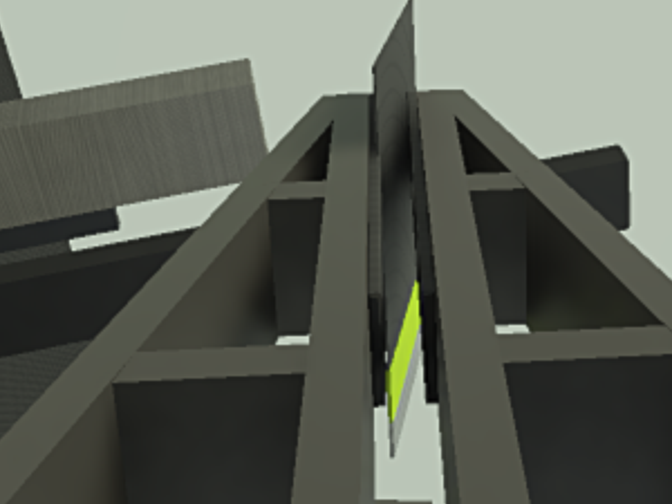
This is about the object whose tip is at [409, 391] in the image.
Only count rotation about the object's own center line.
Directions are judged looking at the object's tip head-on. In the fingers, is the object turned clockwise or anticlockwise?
anticlockwise

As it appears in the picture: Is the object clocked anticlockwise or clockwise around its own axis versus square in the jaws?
clockwise

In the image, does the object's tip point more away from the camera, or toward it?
away

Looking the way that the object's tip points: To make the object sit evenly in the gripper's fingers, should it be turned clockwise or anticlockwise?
anticlockwise

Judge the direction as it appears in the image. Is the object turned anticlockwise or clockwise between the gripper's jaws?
clockwise
